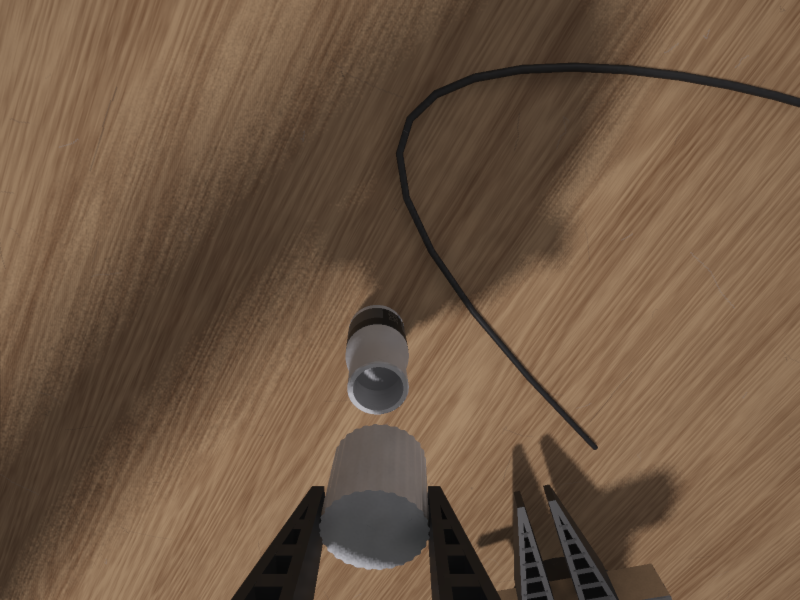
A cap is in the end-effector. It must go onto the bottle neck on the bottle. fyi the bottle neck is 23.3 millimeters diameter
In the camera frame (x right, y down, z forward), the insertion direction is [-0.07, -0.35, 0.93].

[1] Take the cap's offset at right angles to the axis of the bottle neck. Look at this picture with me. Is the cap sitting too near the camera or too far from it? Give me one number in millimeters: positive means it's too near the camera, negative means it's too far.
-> -7.0 mm
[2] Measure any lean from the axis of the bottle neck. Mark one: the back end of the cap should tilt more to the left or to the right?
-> right
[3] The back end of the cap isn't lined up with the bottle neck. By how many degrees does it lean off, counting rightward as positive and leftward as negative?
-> -5°
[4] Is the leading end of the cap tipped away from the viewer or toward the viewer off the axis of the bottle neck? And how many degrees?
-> Toward, 1 degree
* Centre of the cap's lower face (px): (380,461)
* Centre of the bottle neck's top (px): (378,389)
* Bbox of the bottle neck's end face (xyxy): [348, 363, 407, 414]
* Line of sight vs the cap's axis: 44 degrees
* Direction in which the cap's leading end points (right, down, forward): [0.02, -0.37, 0.93]
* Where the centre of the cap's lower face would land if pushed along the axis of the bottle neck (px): (378,405)
